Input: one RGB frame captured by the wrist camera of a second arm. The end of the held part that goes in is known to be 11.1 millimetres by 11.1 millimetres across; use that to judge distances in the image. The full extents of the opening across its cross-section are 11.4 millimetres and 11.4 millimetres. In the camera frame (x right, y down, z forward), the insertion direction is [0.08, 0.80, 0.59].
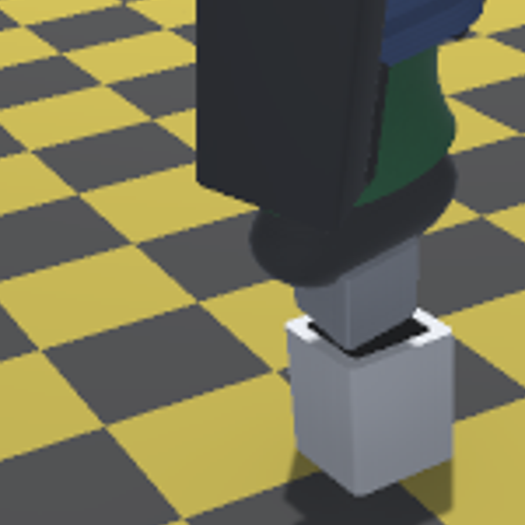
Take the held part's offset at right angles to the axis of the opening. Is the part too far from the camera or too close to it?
Too close to the camera, by 2 mm.
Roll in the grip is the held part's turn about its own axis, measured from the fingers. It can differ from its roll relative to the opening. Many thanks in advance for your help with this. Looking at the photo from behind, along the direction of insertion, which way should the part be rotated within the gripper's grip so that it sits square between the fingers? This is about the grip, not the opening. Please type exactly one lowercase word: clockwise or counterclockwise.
counterclockwise
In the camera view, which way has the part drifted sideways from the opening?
To the left
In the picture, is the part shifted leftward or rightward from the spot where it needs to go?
It's shifted leftward.
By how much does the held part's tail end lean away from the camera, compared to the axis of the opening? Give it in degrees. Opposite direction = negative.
-15.5
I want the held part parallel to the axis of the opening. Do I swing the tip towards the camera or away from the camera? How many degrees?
Towards, 15.5°
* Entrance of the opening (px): [367, 327]
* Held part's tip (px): [355, 309]
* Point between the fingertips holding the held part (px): [353, 85]
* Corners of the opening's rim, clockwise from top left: [305, 324], [379, 298], [431, 330], [355, 358]
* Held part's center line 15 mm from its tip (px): [354, 213]
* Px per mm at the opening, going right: 7.9
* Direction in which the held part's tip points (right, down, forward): [0.04, 0.61, 0.79]
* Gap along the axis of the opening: 4 mm
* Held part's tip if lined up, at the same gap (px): [366, 301]
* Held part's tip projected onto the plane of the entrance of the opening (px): [356, 335]
